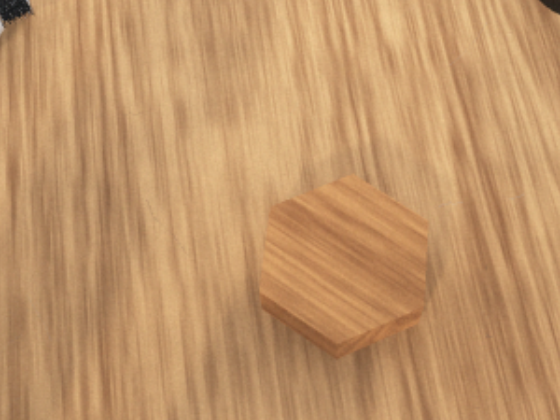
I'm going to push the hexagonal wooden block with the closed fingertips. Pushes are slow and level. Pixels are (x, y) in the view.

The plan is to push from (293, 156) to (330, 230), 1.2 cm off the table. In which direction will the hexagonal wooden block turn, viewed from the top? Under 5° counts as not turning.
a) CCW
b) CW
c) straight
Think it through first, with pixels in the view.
In the view, it goes mostly down.
The center of mass is at (344, 265).
The push's line passes through the center of mass.
Pushing down, through the center of mass, slides it with almost no turn.
Answer: c
